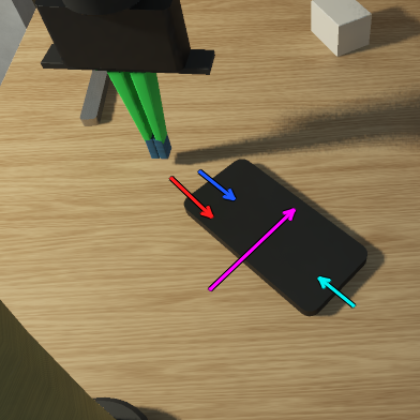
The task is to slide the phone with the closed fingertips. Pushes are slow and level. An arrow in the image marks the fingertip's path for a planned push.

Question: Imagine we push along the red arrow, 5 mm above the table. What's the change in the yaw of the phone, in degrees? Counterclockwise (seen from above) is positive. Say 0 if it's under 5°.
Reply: 9
